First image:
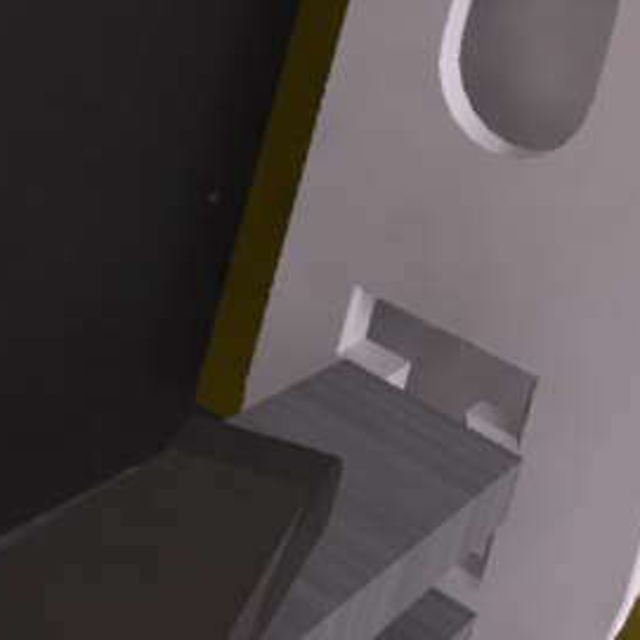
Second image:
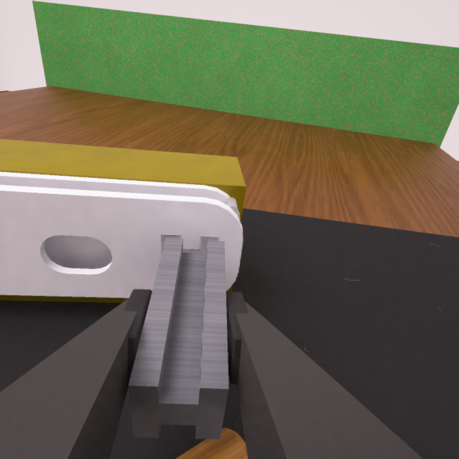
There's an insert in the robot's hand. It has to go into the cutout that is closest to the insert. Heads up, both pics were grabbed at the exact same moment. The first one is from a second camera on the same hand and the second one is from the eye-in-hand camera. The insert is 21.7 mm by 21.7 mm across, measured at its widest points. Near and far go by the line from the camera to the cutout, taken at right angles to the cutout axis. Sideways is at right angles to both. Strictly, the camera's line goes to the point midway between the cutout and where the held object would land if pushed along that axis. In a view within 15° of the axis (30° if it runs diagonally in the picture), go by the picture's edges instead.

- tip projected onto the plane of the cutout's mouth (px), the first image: (449, 471)

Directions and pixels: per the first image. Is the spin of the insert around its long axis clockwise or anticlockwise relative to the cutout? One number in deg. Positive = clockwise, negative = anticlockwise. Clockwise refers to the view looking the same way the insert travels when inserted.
0.0
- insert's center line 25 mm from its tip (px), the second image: (189, 310)
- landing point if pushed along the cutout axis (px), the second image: (194, 250)
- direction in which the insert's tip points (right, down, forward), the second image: [-0.03, -0.53, 0.85]

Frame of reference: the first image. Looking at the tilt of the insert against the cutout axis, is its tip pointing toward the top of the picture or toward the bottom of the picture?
down

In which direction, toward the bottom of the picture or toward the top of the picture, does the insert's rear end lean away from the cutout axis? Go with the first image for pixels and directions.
up

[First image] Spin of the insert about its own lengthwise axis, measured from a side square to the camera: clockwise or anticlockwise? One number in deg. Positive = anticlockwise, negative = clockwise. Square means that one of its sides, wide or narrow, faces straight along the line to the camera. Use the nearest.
34.6
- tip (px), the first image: (400, 512)
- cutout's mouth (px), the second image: (189, 259)
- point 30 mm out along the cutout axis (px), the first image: (198, 599)
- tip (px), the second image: (194, 262)
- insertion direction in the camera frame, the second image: [-0.08, -0.51, 0.86]

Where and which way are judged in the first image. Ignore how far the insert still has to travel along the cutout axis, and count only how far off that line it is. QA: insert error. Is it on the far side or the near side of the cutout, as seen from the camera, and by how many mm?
Near side, 1.3 mm

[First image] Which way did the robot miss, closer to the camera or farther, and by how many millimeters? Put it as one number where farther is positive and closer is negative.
-1.3 mm
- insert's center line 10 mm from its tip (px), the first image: (332, 563)
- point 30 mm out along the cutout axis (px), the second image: (187, 312)
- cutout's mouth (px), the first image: (415, 434)

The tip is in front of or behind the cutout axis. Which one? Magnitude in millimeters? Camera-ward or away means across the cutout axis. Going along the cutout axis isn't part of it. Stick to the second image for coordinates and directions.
4.9 mm in front

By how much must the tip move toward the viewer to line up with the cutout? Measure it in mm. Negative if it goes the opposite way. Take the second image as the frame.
-4.9
